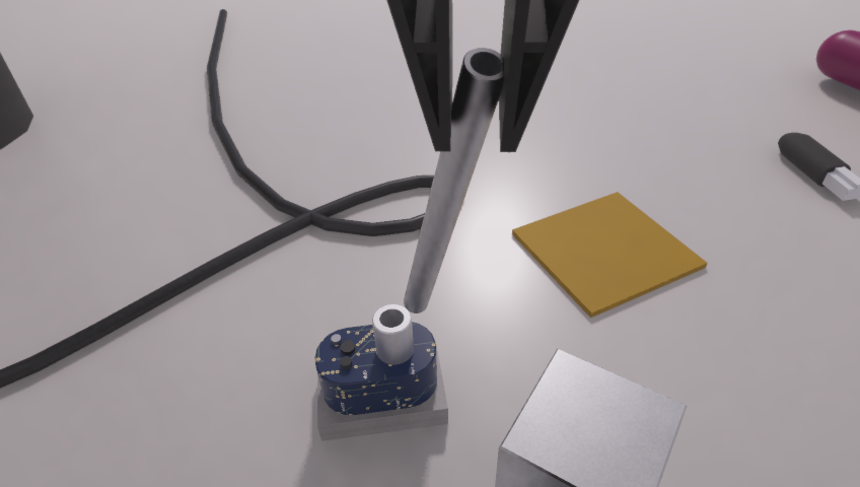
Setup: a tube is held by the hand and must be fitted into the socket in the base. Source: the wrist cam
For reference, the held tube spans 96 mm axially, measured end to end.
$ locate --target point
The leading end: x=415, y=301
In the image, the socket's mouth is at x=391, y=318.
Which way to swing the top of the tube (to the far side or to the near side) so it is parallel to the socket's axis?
Far side
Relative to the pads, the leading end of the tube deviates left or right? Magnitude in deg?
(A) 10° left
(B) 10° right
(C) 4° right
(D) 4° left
A
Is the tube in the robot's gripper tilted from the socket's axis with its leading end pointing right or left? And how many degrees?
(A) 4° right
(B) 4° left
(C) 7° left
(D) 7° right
C
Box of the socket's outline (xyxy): [379, 308, 404, 327]
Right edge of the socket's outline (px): x=404, y=316
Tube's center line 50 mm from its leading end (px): x=441, y=215
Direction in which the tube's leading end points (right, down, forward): [-0.14, 0.48, 0.87]
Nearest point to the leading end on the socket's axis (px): x=390, y=302
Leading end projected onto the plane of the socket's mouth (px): x=416, y=317
